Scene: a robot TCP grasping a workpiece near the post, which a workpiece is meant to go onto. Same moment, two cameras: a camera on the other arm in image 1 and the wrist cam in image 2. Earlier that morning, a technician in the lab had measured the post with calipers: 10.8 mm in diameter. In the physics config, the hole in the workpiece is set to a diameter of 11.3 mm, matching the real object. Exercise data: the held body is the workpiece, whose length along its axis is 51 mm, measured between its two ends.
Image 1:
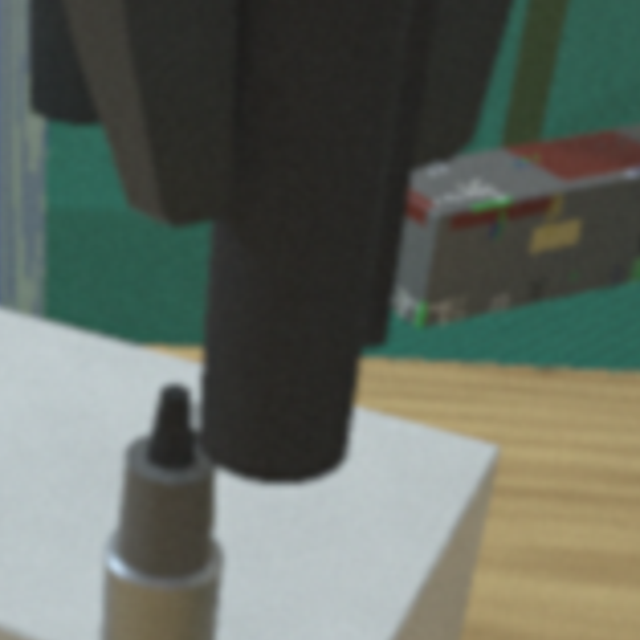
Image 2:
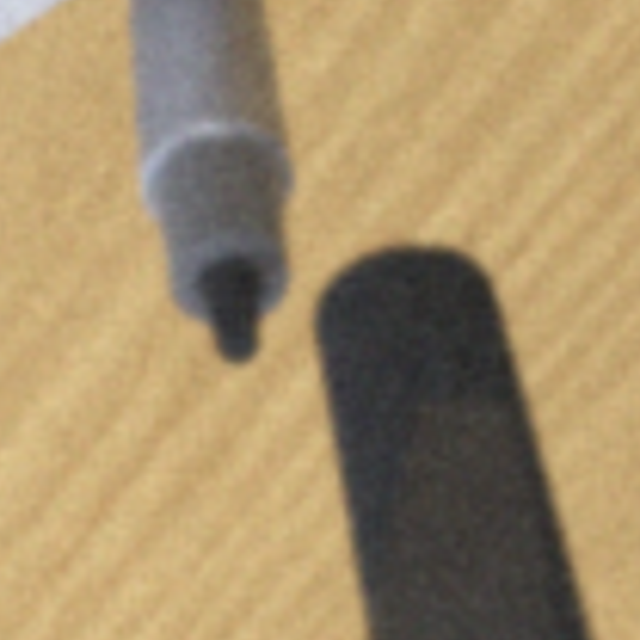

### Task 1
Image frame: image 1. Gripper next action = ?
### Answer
Move the workpiece 9.7 mm left and 8.6 mm away from the camera. Then push it straight on.
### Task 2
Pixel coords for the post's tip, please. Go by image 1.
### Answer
[175, 391]
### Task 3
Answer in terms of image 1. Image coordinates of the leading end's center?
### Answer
[271, 444]
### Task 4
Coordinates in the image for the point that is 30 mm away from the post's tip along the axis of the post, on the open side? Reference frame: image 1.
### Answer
[196, 114]
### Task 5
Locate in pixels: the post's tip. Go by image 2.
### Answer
[239, 349]
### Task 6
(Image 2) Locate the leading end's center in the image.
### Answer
[405, 311]
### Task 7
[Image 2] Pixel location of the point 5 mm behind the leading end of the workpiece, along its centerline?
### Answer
[415, 356]
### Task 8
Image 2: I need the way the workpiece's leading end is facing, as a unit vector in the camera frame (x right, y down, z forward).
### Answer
[-0.16, -0.70, 0.70]
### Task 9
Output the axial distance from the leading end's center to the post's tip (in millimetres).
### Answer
0.3
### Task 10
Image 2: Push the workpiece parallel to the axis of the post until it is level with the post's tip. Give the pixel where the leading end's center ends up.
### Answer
[404, 309]
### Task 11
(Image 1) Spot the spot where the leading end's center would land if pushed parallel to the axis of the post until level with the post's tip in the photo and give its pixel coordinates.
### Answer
[271, 446]
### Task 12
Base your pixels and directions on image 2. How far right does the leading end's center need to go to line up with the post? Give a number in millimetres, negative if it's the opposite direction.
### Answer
-12.9
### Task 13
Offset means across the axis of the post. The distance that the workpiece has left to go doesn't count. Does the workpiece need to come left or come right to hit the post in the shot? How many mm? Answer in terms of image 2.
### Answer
Left, 12.9 mm
